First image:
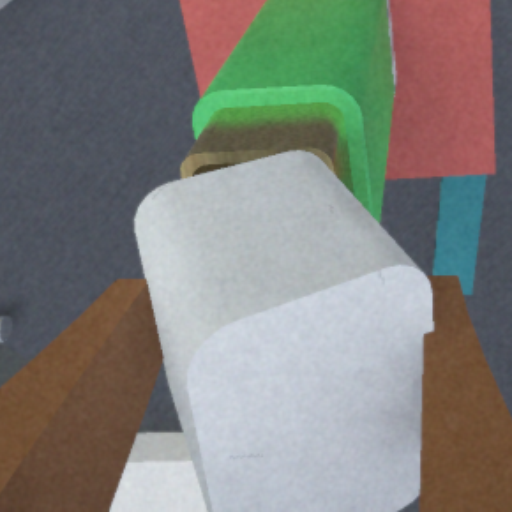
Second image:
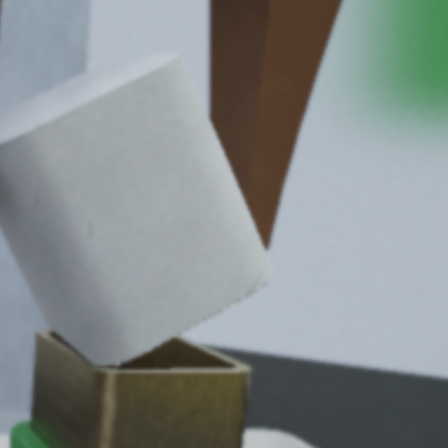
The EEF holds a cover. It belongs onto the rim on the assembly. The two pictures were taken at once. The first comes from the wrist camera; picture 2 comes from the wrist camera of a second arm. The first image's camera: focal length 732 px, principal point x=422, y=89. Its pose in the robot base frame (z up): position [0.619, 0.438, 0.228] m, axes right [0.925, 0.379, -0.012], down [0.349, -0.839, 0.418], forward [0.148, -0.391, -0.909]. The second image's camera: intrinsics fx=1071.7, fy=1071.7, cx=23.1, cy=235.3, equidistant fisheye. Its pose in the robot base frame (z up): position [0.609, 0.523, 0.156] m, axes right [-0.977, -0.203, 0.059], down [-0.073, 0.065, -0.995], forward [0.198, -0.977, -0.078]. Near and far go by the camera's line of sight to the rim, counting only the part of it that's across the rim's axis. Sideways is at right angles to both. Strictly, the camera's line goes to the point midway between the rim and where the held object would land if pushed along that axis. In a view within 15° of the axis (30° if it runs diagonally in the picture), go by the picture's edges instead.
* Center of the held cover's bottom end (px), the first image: x=247, y=276
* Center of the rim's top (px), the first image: x=270, y=242
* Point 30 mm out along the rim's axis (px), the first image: x=225, y=378
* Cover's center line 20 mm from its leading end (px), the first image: x=289, y=353
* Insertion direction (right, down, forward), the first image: [0.01, -0.42, 0.91]
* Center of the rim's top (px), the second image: x=137, y=348
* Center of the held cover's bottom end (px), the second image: x=151, y=299
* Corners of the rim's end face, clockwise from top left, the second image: x=30, y=328, x=168, y=329, x=259, y=371, x=97, y=373
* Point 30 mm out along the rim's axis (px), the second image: x=150, y=157
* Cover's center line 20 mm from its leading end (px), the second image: x=99, y=185
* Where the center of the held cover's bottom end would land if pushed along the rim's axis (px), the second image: x=148, y=347
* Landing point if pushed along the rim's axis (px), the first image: x=258, y=246
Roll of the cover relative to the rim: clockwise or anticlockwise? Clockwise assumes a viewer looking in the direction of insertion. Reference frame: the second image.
Clockwise
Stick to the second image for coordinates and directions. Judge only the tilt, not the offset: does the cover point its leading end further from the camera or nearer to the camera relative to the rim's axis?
Further
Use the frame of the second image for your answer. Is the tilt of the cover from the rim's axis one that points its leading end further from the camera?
Yes
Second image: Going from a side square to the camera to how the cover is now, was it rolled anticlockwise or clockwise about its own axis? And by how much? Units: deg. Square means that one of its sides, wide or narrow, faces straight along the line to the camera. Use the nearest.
13° anticlockwise
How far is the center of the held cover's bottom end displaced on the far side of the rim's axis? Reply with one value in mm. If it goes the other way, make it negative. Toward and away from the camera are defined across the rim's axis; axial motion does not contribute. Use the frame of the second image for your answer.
2
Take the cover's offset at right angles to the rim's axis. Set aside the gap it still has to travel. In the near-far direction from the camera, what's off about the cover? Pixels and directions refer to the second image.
It's too far from the camera.
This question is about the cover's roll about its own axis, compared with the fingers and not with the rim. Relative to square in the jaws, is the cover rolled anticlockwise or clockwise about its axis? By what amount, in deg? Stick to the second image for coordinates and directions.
0°
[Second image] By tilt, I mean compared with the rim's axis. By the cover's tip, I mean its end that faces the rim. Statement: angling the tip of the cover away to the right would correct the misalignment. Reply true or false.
false
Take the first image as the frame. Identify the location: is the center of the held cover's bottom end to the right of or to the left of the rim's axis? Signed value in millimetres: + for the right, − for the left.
-2
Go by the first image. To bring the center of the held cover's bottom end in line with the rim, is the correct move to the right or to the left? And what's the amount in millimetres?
2 mm right
